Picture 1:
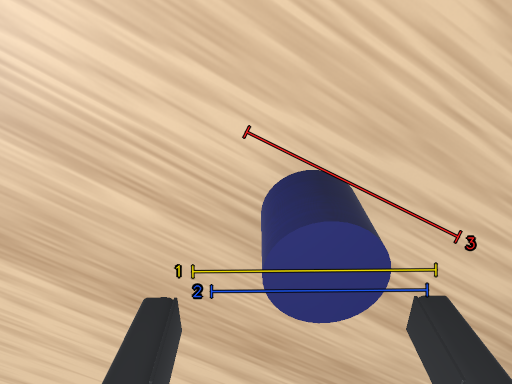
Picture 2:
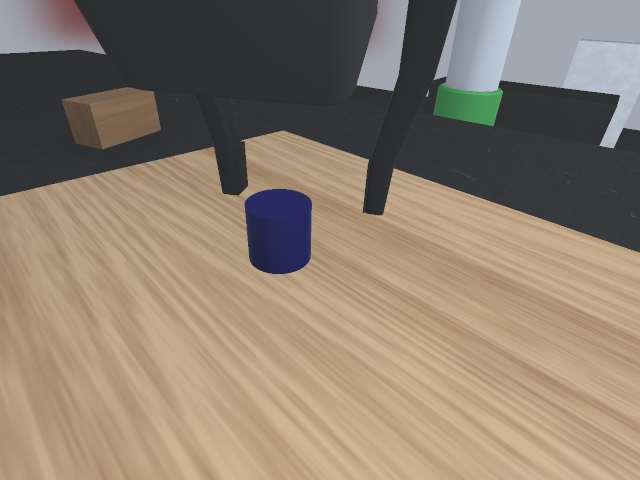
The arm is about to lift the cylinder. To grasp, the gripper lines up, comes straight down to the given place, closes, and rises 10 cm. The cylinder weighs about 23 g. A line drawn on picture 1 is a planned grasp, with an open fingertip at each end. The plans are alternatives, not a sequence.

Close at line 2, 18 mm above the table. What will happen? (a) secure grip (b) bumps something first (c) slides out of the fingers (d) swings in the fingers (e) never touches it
c

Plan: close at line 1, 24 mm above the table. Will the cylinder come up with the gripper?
Yes.
